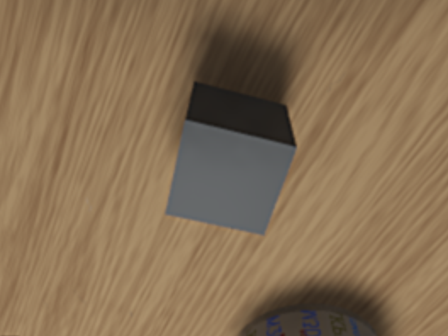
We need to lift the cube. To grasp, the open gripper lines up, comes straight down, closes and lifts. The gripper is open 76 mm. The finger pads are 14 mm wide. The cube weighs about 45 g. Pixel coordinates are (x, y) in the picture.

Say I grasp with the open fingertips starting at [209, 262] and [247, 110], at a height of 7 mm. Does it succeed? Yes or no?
No
